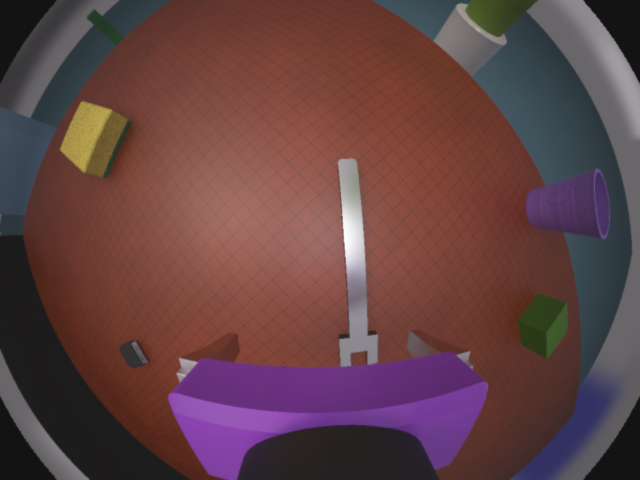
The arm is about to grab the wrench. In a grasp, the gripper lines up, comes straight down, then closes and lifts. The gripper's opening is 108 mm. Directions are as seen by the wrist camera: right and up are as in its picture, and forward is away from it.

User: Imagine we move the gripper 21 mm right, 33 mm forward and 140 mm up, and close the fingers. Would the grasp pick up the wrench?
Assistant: No.

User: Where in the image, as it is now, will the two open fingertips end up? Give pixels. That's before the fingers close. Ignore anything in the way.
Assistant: (280, 140) and (415, 145)

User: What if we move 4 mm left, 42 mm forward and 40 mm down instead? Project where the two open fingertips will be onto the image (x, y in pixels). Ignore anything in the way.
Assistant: (256, 361) and (381, 360)

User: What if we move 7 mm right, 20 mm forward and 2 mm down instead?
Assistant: (257, 333) and (406, 329)
